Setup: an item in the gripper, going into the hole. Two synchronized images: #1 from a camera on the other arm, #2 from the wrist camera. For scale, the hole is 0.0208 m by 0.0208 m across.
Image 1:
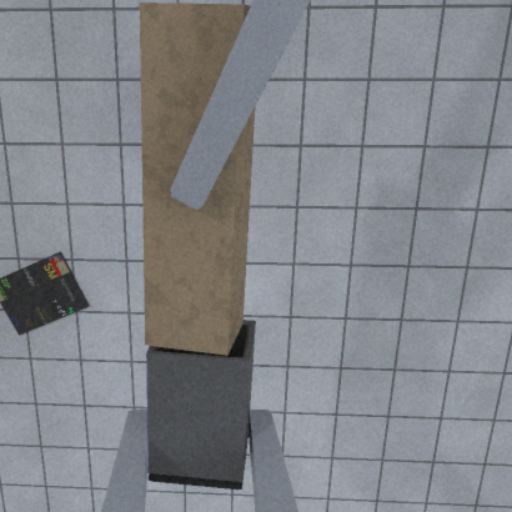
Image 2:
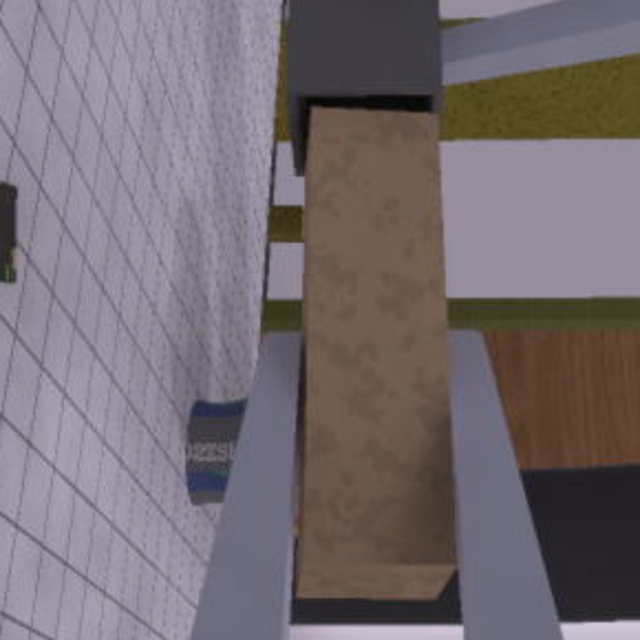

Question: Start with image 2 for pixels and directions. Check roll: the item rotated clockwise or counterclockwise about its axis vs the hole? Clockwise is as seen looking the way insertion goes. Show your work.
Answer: Across its tip, its midline runs from (307, 142) to (429, 148)
Matched to the hole, that would run from (307, 146) to (429, 145)
So it's rolled about 6° clockwise
So: clockwise
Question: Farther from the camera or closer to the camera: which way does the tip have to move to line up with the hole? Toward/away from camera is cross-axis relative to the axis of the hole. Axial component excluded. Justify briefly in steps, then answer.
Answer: Image 2: tip at (368, 145), hole at (365, 135)
Image 1: tip at (196, 333), hole at (204, 335)
Let g be the gap along the axis, d the offset away from image 2's camera, and s the offset to the right in image 2
s ≈ 0.6 mm
In image 2 it looks 1.7 mm out along the axis: 0.83 g + 0.56 d = 1.7
In image 1 it looks -2.1 mm across the axis (right is positive): -0.99 d - 0.11 s = -2.1
Solving: g = 0.7 mm, d = 2.1 mm
So: closer
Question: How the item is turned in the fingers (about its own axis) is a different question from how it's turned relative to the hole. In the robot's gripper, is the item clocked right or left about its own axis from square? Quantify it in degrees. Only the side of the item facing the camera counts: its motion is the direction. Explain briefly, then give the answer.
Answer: Across its tip, its midline runs from (307, 142) to (429, 148)
Square in the fingers, that would run from (307, 146) to (429, 145)
So it's rolled about 6° right
So: right, 6°
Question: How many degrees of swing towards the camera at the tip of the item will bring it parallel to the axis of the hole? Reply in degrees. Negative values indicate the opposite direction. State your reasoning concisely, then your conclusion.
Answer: If it were straight, the item would be seen about 56° from end-on
It's seen about 56° from end-on
Its tail end leans 56 - 56 = 0°
So: 0
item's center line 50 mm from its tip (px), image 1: (200, 119)
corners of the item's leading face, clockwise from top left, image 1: (168, 314), (243, 323), (227, 355), (145, 345)
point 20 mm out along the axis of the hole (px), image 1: (206, 258)
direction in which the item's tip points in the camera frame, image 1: [-0.02, 0.89, 0.46]
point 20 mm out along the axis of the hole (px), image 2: (365, 242)
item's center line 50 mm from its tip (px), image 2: (371, 433)
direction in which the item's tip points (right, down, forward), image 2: [-0.01, -0.88, 0.47]
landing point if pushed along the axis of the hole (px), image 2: (368, 142)
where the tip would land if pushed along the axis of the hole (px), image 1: (195, 336)
